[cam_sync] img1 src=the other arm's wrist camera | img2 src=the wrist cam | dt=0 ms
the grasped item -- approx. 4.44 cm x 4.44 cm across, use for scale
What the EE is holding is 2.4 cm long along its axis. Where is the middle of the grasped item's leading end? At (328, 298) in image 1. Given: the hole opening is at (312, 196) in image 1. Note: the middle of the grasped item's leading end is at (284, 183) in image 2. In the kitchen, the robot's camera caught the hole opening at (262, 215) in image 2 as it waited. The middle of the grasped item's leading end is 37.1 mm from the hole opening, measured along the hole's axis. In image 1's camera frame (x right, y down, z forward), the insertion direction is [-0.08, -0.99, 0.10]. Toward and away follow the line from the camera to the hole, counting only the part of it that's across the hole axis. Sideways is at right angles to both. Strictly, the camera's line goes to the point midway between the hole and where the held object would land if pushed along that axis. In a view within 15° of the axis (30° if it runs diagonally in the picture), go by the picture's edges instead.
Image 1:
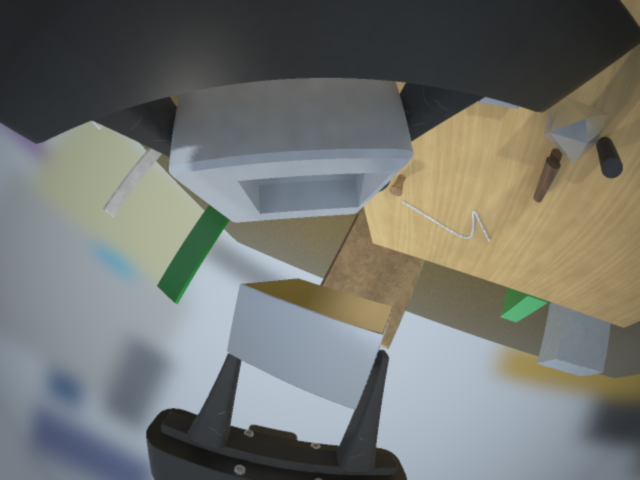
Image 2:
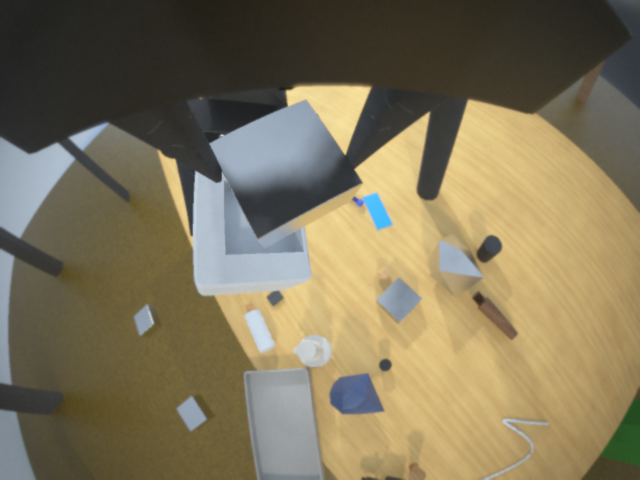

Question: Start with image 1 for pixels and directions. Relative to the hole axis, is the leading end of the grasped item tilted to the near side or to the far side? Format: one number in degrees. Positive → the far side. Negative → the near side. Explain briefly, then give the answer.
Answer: If it were straight, the grasped item would be seen about 97° from end-on
It's seen about 102° from end-on
Its tail end leans 102 - 97 = 5° to the far side, so its leading end points to the near side
Answer: -5
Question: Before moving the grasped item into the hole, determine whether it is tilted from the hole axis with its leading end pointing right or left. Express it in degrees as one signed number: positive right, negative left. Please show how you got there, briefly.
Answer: Leading end at (328, 298)
20 mm back along its center line: (314, 349)
If it were straight, that would be at (332, 352)
The difference has a component of 18.4 px left
At about 2.76 px/mm, that's 18.4 / 2.76 = 6.7 mm
Its tail end leans asin(6.7 / 20) = 20° that way, so its leading end points right
Answer: 20
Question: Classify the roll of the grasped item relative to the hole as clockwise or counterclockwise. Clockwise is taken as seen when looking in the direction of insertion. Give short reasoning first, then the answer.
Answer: Across its leading end, its midline runs from (274, 280) to (389, 317)
Matched to the hole, that would run from (266, 283) to (386, 311)
So it's rolled about 24° counterclockwise
Answer: counterclockwise
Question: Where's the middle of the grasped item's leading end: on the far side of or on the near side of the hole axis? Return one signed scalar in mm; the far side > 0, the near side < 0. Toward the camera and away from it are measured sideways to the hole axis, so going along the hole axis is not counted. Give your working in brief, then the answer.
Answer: Image 1: leading end at (328, 298), hole at (312, 196)
Image 2: leading end at (284, 183), hole at (262, 215)
Let g be the gap along the axis, d the offset away from image 1's camera, and s the offset to the right in image 1
s ≈ 2.5 mm
In image 1 it looks 35.5 mm out along the axis: 0.96 g + 0.27 d = 35.5
In image 2 it looks 17.8 mm out along the axis: 0.43 g - 0.73 d + 0.53 s = 17.8
Solving: g = 37.2 mm, d = -0.7 mm
Answer: -0.7
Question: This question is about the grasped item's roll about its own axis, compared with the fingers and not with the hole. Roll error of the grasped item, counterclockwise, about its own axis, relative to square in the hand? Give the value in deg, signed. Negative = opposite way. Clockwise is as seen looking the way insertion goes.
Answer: 24
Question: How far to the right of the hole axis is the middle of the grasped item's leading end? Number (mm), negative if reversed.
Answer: 2.5
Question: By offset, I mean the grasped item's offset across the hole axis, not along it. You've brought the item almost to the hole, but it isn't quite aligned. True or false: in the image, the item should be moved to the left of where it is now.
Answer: True
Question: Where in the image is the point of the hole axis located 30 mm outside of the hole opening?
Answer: (319, 279)
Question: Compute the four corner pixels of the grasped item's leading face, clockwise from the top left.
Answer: (240, 283), (297, 277), (392, 306), (383, 333)
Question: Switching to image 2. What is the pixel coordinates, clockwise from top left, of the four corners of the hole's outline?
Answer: (223, 180), (295, 183), (303, 251), (225, 254)
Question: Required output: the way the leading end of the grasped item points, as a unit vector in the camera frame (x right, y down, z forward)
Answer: [-0.10, 0.15, 0.98]
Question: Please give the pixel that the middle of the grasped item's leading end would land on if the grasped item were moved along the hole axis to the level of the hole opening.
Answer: (266, 213)
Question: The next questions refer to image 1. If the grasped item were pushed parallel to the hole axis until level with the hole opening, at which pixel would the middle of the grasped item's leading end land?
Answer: (319, 195)
